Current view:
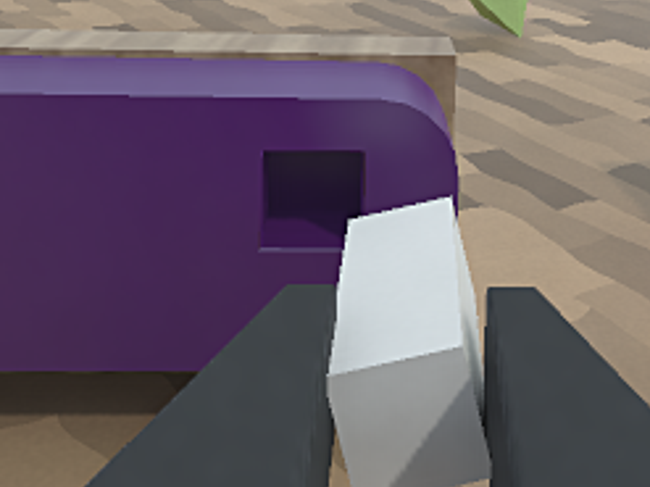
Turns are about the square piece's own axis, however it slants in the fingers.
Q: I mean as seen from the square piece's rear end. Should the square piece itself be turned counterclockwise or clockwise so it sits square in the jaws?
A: clockwise
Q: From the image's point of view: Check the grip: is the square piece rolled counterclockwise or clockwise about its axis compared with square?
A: counterclockwise
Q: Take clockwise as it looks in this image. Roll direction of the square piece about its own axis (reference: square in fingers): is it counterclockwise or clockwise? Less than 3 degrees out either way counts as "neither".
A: counterclockwise
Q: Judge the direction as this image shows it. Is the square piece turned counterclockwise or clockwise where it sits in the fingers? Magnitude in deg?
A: 14.0 degrees counterclockwise
